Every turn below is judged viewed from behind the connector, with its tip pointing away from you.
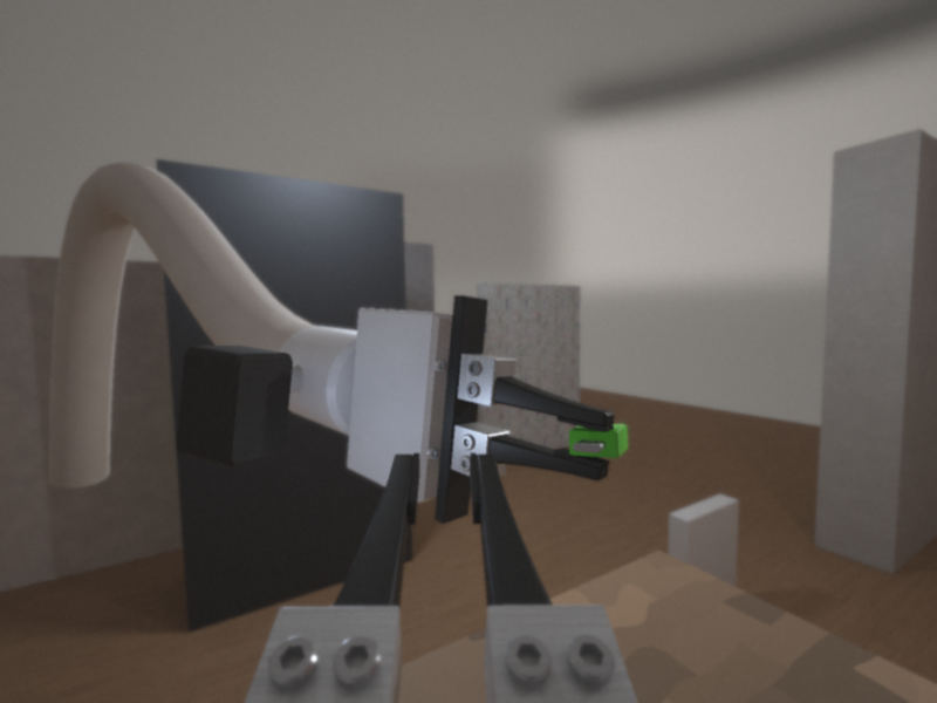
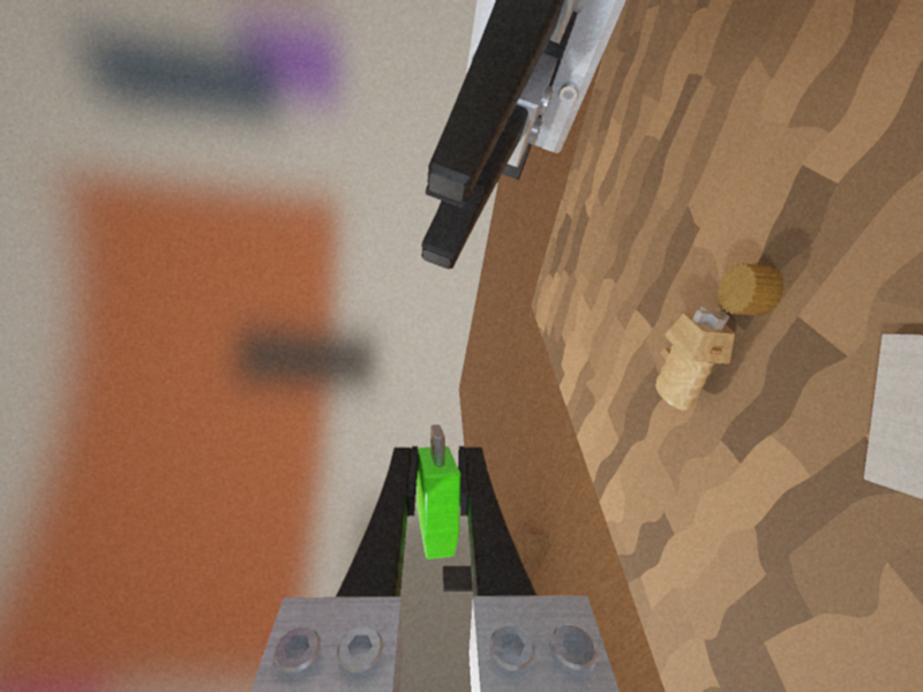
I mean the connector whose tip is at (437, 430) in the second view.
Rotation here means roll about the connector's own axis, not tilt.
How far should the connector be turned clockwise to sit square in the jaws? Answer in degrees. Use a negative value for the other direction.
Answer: -9
